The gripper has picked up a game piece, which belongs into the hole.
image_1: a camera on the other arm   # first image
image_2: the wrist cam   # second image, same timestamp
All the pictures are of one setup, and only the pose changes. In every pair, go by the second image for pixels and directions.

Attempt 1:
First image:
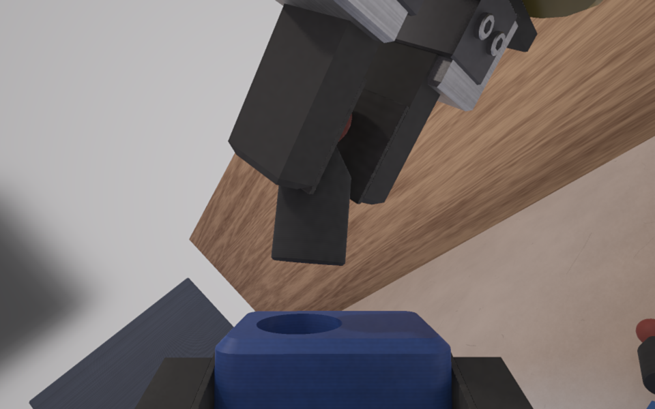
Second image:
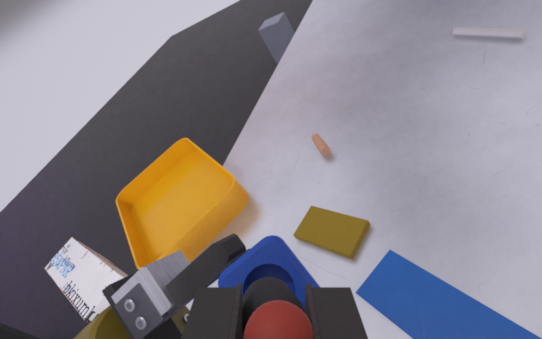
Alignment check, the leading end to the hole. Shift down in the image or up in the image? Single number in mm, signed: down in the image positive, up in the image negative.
-1.7
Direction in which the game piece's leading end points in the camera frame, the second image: [-0.07, 0.21, 0.97]

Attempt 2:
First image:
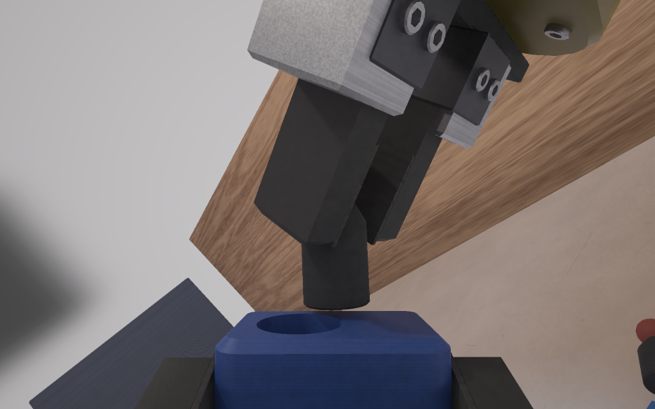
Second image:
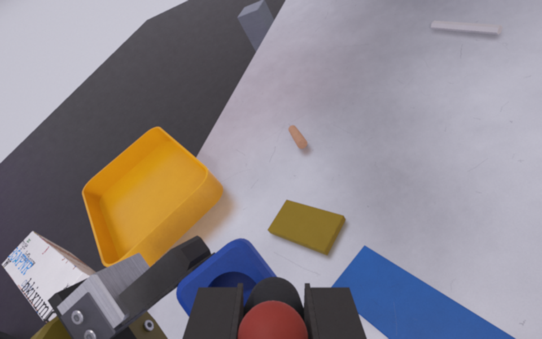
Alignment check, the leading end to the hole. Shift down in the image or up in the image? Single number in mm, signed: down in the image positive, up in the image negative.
-0.1
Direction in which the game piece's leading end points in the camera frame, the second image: [0.02, 0.21, 0.98]

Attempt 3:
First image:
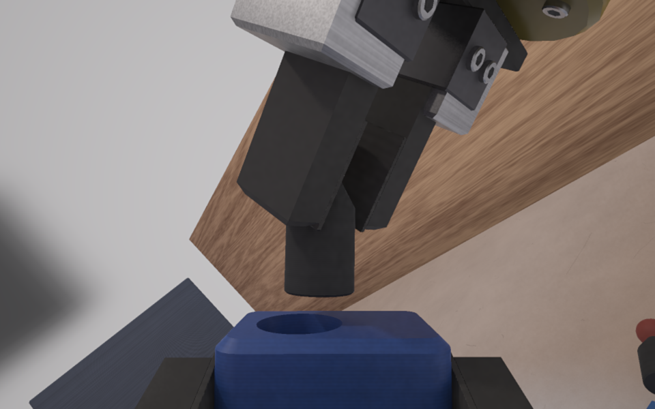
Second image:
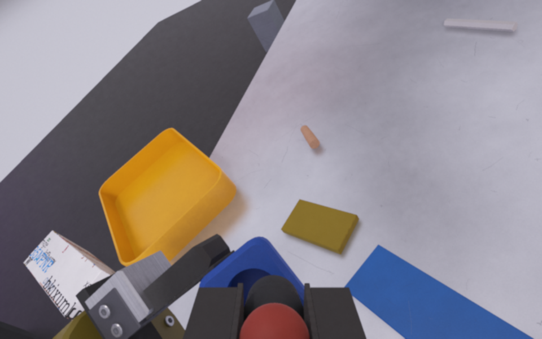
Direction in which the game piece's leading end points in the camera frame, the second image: [0.00, 0.18, 0.98]

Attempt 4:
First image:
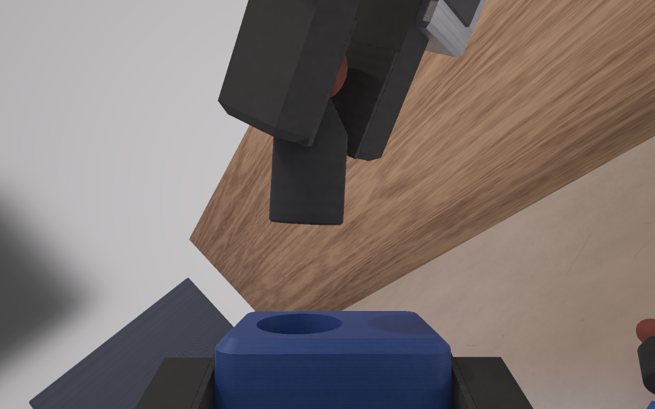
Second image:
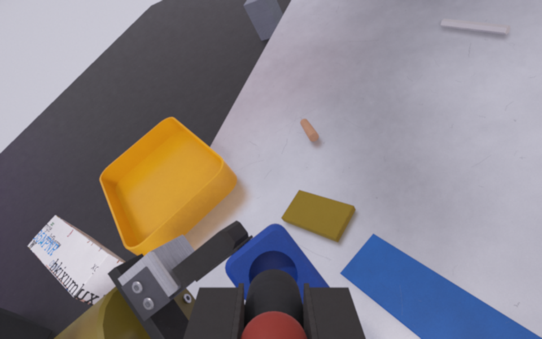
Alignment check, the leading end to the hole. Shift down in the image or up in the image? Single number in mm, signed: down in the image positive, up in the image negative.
-1.7
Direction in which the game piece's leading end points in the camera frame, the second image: [0.01, 0.07, 1.00]
